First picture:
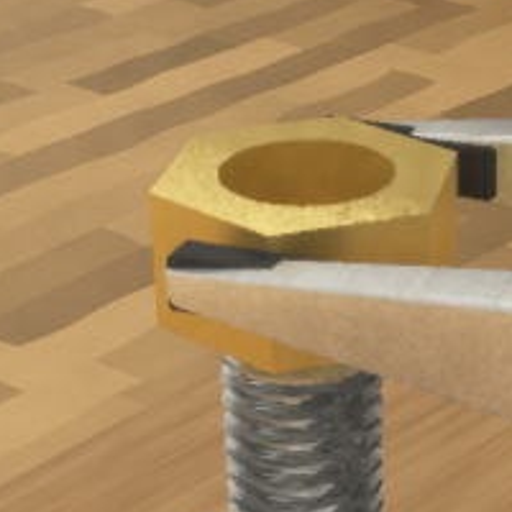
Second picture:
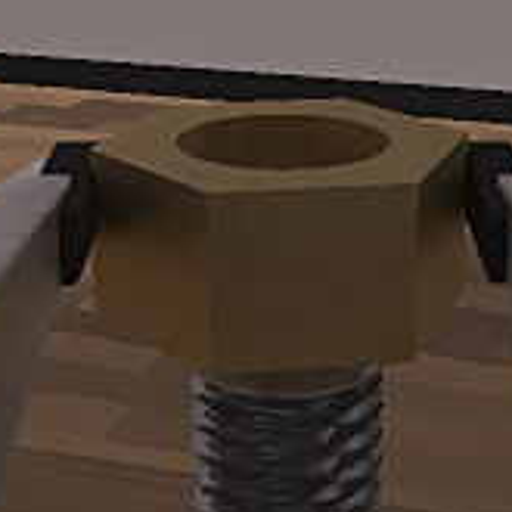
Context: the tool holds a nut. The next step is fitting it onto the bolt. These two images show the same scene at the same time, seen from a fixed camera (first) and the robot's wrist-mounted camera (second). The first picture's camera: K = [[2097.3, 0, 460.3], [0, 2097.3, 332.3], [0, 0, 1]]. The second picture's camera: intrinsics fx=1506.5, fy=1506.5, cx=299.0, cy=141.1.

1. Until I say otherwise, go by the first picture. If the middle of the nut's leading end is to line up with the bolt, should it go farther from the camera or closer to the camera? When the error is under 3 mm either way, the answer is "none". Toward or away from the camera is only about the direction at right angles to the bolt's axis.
none
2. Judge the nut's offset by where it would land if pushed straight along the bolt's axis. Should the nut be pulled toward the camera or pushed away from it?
pushed
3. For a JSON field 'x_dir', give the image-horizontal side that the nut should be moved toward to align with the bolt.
left
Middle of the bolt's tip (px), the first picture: (301, 339)
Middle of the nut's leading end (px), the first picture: (310, 304)
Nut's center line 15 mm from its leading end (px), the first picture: (307, 207)
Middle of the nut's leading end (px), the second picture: (283, 305)
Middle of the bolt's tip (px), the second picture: (286, 347)
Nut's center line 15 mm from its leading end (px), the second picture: (283, 184)
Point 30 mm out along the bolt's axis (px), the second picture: (287, 107)
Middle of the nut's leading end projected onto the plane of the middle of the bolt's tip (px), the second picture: (283, 353)
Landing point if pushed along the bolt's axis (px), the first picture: (311, 342)
